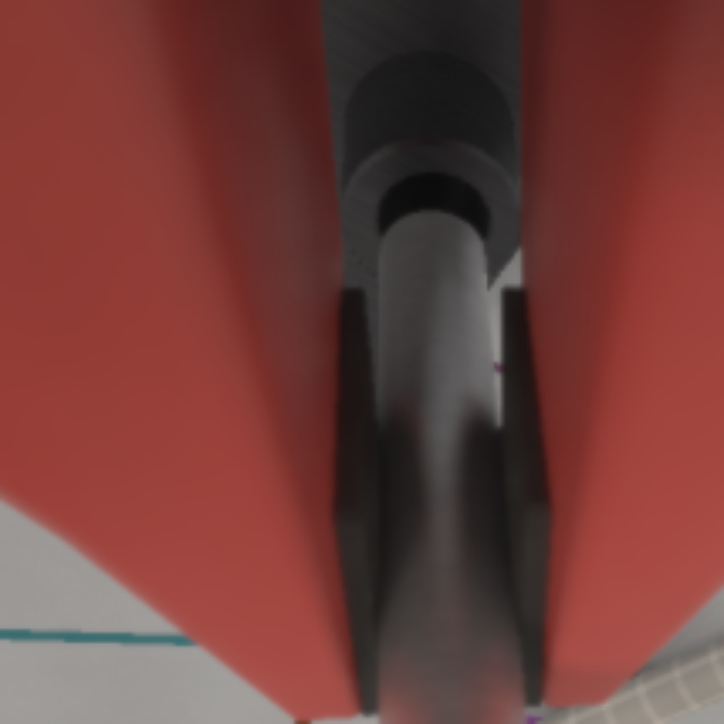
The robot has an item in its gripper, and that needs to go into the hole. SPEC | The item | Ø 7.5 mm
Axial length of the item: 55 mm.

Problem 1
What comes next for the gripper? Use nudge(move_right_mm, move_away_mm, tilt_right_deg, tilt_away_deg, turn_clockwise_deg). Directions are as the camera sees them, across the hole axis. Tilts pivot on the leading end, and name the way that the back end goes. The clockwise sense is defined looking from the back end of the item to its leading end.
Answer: nudge(0.2, 0.2, 0, 0, 0)
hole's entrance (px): [433, 224]
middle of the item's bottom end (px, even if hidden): [432, 250]
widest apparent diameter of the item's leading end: 82 px
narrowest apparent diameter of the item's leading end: 69 px
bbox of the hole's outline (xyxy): [378, 175, 488, 270]
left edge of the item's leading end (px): [391, 250]
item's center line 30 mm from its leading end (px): [446, 567]
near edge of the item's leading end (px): [430, 214]
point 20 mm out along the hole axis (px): [442, 408]
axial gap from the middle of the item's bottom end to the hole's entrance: 3 mm
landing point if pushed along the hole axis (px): [431, 222]
